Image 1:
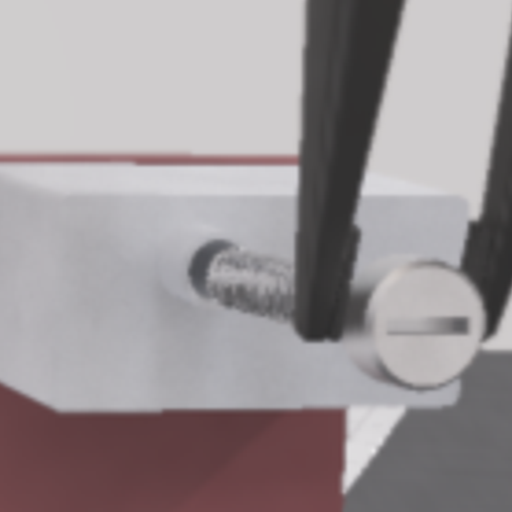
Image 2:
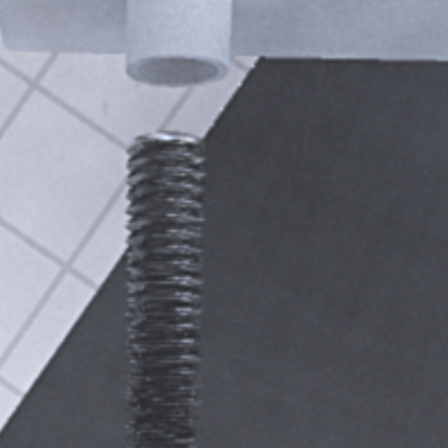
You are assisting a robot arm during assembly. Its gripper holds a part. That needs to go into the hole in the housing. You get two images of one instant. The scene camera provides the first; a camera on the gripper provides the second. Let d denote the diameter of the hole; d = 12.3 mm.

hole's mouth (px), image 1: (217, 270)
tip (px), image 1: (233, 277)
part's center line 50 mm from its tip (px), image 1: (352, 307)
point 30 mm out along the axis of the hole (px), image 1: (282, 293)
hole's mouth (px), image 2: (176, 71)
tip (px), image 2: (166, 142)
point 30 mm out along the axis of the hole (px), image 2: (170, 274)
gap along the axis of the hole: 10.5 mm
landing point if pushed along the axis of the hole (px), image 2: (168, 71)
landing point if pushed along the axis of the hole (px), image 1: (211, 270)

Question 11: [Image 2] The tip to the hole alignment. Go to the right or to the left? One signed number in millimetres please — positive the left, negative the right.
-1.2

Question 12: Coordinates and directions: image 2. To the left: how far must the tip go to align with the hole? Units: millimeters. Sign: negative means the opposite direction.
-1.2

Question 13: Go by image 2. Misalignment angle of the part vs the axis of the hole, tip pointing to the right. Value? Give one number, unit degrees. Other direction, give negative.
-1

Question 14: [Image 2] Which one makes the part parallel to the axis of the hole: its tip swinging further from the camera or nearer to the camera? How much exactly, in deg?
nearer, 2°

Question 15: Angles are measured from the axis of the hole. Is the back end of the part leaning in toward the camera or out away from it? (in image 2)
toward

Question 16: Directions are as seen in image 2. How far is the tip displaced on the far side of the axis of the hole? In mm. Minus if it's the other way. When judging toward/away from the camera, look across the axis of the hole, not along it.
-0.1
